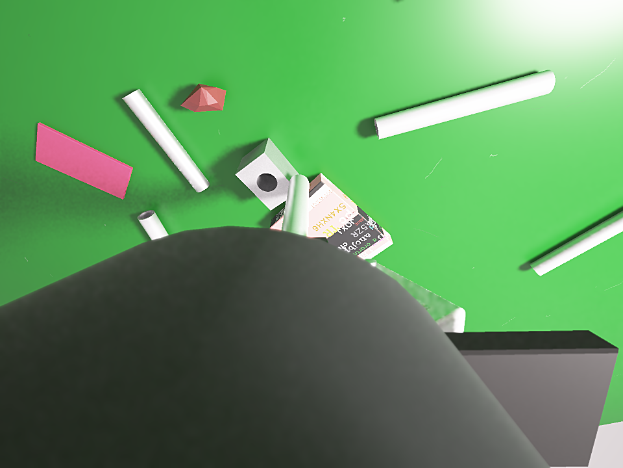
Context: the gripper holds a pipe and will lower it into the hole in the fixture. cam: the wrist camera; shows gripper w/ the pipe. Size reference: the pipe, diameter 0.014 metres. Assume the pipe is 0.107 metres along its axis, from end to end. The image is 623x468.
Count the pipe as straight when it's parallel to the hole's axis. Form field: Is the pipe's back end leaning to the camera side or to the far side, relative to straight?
The back end leans 6° to the camera side.

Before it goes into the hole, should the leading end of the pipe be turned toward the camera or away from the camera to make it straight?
toward

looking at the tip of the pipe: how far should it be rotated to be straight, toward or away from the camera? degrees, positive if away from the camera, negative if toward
-6°

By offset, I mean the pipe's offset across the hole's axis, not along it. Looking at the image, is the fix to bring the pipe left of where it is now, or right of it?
The fix is to bring it left.

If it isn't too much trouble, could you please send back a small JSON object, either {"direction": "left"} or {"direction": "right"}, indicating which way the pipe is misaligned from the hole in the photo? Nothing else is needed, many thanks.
{"direction": "right"}

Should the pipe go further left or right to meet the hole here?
left
